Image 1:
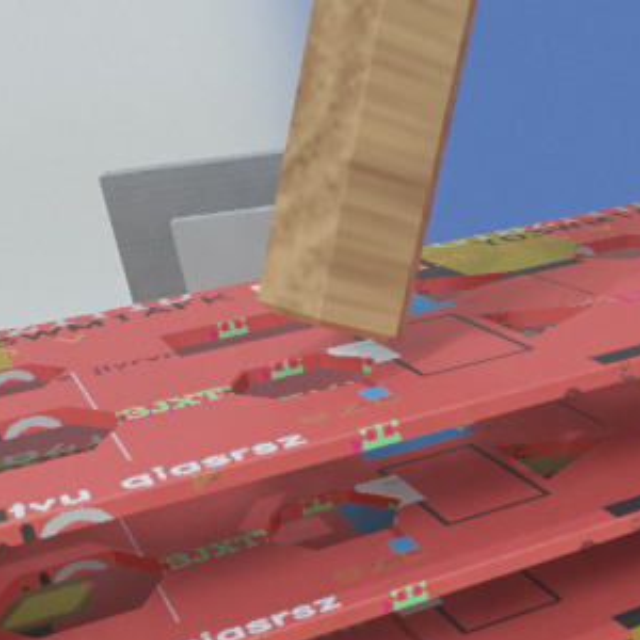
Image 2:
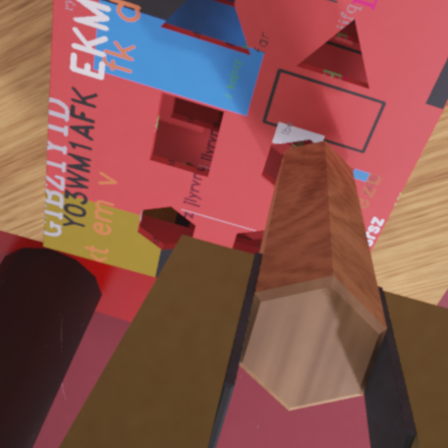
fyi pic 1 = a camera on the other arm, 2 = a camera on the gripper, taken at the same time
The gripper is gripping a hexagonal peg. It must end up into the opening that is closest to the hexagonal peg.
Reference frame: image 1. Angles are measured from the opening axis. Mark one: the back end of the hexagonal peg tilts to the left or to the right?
right
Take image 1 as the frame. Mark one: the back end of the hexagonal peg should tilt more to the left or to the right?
left
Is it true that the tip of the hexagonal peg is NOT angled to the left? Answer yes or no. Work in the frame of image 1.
no
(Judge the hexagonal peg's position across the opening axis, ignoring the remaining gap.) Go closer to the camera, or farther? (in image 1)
Farther.
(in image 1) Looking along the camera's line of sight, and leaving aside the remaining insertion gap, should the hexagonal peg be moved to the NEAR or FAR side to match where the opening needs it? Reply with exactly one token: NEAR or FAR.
FAR
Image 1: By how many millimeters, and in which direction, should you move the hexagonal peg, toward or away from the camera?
2.5 mm away from the camera
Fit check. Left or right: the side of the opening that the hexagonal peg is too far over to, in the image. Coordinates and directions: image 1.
Right
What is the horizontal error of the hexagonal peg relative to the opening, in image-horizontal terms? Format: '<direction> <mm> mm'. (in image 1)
right 5.9 mm
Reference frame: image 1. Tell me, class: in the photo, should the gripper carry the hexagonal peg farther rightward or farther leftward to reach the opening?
It should carry it farther leftward.
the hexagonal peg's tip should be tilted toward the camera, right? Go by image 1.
no
